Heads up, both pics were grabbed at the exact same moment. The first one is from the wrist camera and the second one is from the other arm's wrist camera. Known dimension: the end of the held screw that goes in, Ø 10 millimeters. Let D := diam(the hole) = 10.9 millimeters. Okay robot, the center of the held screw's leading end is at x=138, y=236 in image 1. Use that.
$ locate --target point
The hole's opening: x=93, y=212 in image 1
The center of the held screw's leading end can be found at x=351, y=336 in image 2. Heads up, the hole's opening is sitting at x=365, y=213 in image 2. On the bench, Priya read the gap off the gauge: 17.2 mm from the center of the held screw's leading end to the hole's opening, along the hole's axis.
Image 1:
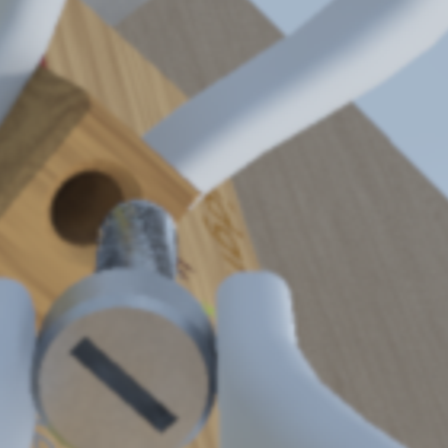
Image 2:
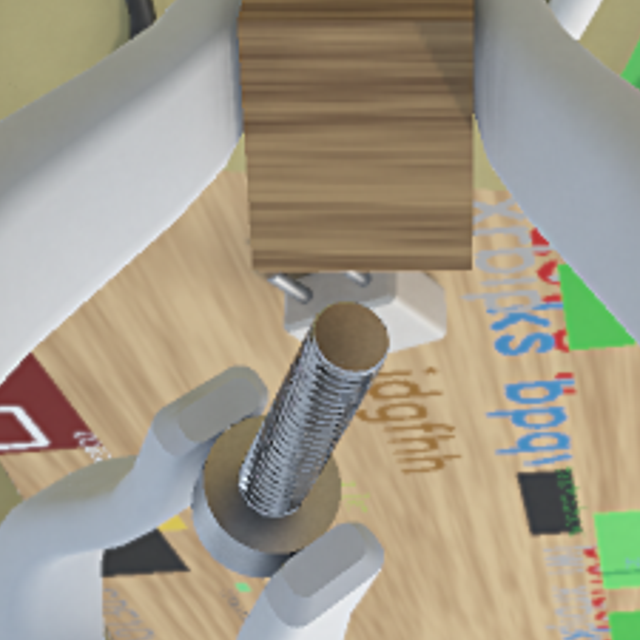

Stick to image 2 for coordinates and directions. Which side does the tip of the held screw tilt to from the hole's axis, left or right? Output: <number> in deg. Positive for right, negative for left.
+17

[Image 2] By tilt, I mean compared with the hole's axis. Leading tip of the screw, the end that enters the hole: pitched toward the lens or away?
Toward the lens

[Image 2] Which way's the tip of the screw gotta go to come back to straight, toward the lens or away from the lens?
Away
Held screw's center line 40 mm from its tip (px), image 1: x=126, y=357
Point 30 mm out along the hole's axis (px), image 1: x=189, y=279
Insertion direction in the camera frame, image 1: [-0.45, -0.25, 0.86]
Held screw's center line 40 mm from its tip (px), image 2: x=271, y=486
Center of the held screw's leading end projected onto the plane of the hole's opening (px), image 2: x=347, y=217
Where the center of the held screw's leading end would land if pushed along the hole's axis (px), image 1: x=86, y=200
